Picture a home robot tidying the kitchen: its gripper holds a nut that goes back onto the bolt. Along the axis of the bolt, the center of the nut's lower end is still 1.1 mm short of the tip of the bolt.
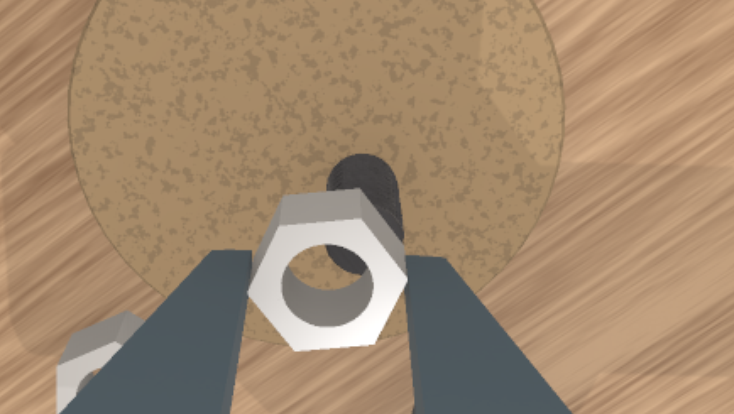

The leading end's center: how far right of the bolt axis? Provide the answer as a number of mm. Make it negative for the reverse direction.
-5.3
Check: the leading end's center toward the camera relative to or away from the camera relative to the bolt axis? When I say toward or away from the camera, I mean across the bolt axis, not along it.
away
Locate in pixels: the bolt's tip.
[364, 241]
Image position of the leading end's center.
[328, 251]
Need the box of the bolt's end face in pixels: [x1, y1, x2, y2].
[325, 205, 403, 276]
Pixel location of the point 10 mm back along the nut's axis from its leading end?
[327, 285]
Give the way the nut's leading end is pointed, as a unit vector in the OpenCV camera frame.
[0.01, -0.26, 0.96]
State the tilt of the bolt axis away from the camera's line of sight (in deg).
27
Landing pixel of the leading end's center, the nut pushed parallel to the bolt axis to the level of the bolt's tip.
[328, 247]
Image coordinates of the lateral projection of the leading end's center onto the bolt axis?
[364, 244]
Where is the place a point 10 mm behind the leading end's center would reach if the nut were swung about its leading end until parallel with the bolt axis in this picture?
[327, 285]
